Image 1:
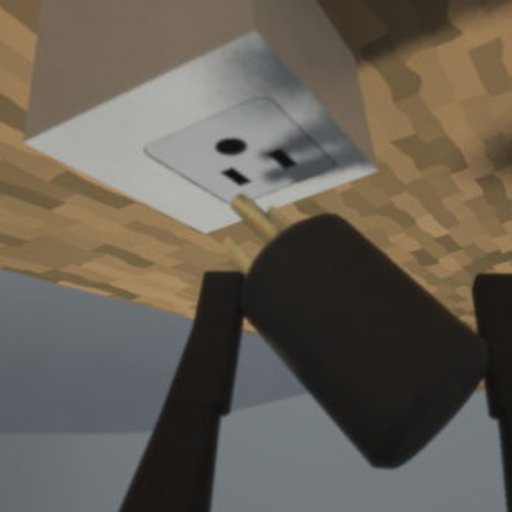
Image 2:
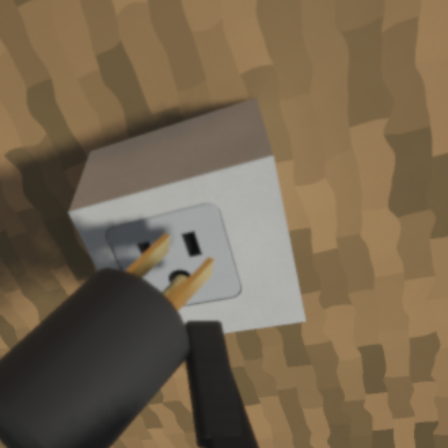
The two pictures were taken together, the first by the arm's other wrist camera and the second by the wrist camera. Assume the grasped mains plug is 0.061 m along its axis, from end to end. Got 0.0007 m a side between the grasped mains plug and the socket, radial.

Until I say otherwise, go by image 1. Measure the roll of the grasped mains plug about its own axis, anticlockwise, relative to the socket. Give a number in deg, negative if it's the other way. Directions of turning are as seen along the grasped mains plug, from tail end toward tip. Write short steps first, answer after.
Across its tip, its midline runs from (219, 234) to (269, 198)
Matched to the socket, that would run from (225, 239) to (264, 192)
So it's rolled about 23° clockwise
Final answer: -23
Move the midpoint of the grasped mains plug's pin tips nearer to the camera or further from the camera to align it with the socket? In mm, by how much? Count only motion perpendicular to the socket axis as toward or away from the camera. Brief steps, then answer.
Image 1: tip at (244, 216), socket at (246, 158)
Image 2: tip at (187, 266), socket at (174, 263)
Let g be the gap along the axis, d the offset away from image 1's camera, and s the offset to the right in image 1
s ≈ -1.4 mm
In image 1 it looks 13.1 mm out along the axis: 0.84 g + 0.54 d = 13.1
In image 2 it looks 0.7 mm out along the axis: 0.62 g - 0.76 d - 0.18 s = 0.7
Solving: g = 10.5 mm, d = 8.0 mm
Final answer: nearer, 8.0 mm
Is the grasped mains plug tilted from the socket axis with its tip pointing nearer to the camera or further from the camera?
further
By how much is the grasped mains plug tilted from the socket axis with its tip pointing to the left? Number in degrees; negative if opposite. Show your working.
Tip at (244, 216)
50 mm back along its center line: (397, 370)
If it were straight, that would be at (263, 450)
The difference has a component of 135.5 px to the right
At about 5.33 px/mm, that's 135.5 / 5.33 = 25.4 mm
Its tail end leans asin(25.4 / 50) = 31° that way, so its tip points to the left
Final answer: 31
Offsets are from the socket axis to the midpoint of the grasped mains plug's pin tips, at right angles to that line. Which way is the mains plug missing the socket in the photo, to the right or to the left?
It's missing it to the left.
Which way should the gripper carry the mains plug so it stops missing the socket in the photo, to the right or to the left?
It should carry it to the right.
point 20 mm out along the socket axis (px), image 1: (253, 239)
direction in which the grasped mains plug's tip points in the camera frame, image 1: [-0.66, -0.57, 0.49]
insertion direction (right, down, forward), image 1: [-0.16, -0.89, 0.43]
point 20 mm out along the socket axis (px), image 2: (172, 312)
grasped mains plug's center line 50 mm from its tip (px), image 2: (50, 406)
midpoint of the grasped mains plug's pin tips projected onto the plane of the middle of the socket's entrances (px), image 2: (187, 242)
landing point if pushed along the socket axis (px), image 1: (241, 177)
